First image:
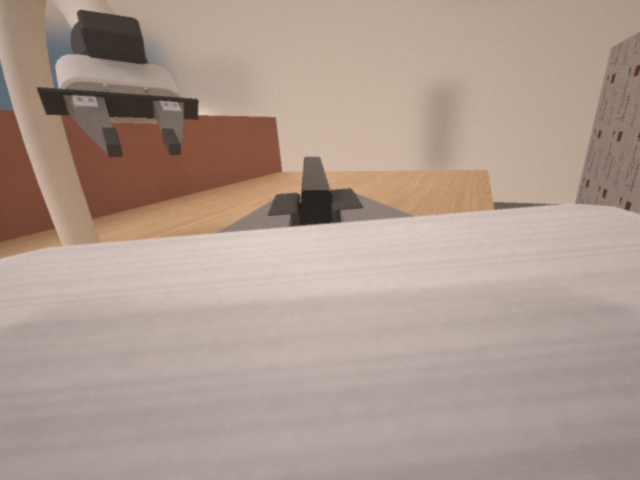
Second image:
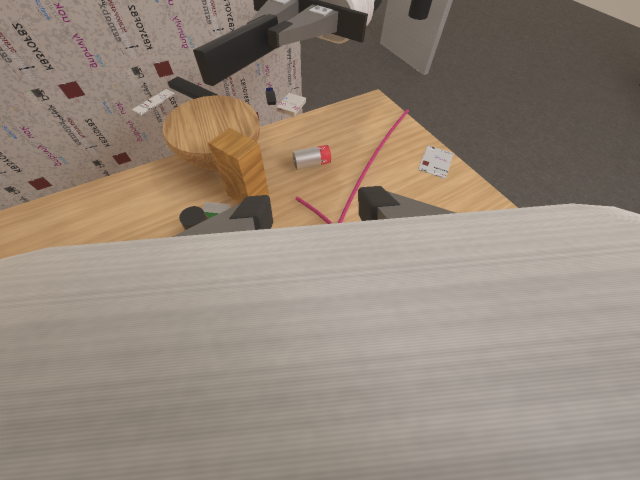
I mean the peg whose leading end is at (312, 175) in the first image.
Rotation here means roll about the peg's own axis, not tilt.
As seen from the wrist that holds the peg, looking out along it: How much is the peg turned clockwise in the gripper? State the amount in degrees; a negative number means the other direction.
4.6

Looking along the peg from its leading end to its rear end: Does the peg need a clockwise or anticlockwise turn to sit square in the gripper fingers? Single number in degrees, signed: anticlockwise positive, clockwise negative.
-4.6

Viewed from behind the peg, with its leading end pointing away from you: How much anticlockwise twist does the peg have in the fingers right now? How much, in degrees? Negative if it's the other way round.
-4.6
